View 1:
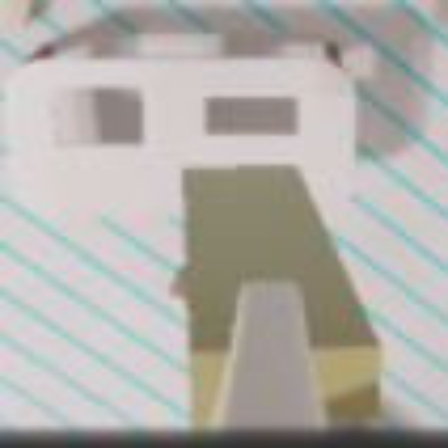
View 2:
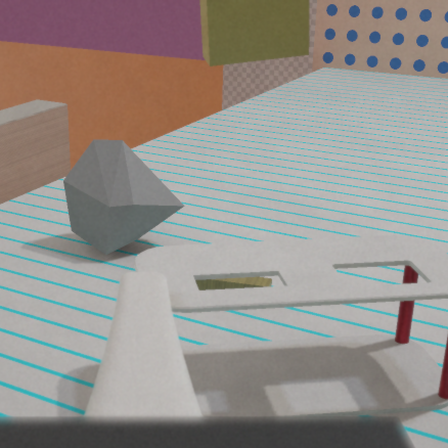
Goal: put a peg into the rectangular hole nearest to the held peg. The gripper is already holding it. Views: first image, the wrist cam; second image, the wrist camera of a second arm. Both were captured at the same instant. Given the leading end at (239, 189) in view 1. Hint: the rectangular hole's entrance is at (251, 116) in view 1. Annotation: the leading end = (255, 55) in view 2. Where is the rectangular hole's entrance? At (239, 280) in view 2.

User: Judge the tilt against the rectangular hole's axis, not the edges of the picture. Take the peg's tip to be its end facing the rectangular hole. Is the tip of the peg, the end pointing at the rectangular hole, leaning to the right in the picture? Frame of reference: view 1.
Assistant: No

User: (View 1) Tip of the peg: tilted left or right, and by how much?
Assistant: Left by 5°
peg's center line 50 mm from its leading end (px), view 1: (255, 256)
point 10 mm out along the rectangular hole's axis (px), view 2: (241, 249)

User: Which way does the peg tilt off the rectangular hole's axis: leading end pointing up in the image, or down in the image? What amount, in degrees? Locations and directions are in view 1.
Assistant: down, 4°

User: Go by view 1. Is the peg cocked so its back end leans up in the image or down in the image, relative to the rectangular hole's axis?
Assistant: up
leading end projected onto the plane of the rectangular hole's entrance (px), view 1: (245, 116)
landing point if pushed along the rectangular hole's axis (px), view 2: (244, 280)
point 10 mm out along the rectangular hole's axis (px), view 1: (250, 125)
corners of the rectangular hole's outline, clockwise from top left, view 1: (204, 97), (297, 96), (297, 135), (205, 135)

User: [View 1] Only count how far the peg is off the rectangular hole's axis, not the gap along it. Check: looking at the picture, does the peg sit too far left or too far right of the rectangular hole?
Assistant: Too far left
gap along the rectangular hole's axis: 66.3 mm
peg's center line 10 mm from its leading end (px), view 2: (254, 17)

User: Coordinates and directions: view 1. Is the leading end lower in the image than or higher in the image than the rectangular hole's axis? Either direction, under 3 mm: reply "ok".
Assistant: ok

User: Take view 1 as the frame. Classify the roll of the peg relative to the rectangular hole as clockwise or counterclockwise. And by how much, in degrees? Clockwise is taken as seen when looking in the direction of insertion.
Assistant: 0°

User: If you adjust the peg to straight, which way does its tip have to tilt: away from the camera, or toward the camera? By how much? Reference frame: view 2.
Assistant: Toward the camera, 5 degrees

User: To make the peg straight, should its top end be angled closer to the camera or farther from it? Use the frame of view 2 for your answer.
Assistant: It should be angled farther from the camera.
